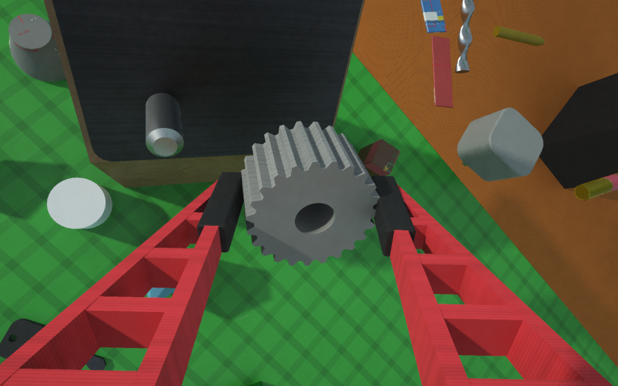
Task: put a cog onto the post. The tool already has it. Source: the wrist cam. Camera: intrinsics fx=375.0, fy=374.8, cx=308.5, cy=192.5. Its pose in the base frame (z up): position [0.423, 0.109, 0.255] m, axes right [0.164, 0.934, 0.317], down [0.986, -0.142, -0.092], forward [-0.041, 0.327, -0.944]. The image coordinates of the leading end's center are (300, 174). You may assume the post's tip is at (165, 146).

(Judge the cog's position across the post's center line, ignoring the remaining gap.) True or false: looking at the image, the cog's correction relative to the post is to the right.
False

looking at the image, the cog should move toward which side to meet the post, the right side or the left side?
the left side

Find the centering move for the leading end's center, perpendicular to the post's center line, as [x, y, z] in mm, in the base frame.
[-5.5, -40.8, 3.5]

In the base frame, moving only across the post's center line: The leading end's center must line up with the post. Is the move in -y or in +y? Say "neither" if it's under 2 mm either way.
-y

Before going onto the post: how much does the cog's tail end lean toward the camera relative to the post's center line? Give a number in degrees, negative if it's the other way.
+7

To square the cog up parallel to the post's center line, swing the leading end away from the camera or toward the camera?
Toward

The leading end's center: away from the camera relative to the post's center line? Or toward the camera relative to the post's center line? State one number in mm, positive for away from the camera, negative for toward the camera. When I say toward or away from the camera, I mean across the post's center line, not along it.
+14

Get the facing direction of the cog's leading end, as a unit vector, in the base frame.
[-0.66, 0.15, -0.74]

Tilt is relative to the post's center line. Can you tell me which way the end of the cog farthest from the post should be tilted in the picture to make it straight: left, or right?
Right

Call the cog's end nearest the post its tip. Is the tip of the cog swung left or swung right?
It's swung right.

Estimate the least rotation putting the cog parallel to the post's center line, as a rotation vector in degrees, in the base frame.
[-4, 6, 5]

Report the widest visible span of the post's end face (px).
25

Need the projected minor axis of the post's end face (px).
19

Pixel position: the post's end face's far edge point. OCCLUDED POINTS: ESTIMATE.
(169, 155)

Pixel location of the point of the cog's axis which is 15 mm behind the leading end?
(309, 202)

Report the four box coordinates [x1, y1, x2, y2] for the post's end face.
[152, 137, 177, 155]

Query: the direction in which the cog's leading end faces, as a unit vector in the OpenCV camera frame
[-0.20, -0.60, 0.77]

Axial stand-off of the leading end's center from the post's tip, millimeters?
12 mm

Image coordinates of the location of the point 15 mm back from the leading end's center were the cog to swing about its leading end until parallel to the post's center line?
(314, 206)

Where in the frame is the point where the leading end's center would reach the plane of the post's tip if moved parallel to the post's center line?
(290, 152)
